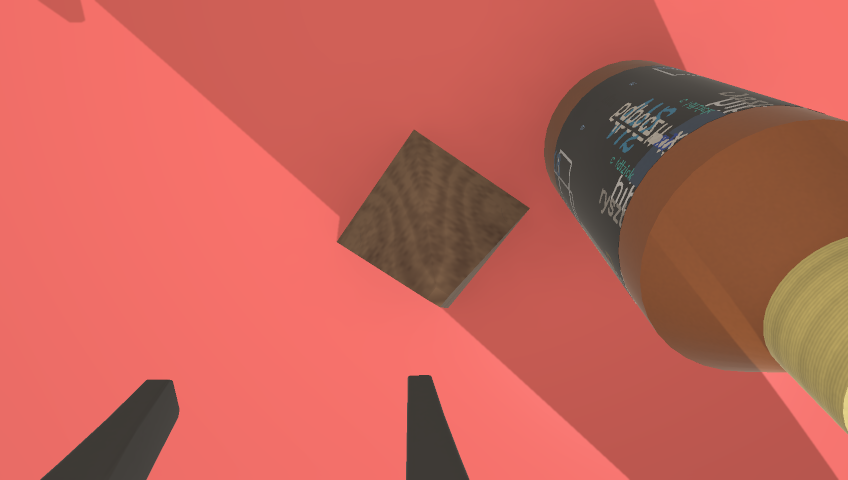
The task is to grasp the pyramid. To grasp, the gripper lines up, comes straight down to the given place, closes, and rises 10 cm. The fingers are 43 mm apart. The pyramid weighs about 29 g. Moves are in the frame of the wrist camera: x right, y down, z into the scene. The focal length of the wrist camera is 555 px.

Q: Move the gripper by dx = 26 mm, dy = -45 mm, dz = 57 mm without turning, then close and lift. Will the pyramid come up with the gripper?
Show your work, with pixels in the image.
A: Open fingertips: (355, 184) and (503, 183)
Their height above the table: 32 mm
Way in: clear.
Between the pads: nothing. They close 8 mm to the side of it.
Answer: No.

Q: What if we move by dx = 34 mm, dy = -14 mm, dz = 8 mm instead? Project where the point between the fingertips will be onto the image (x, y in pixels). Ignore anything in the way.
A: (472, 310)
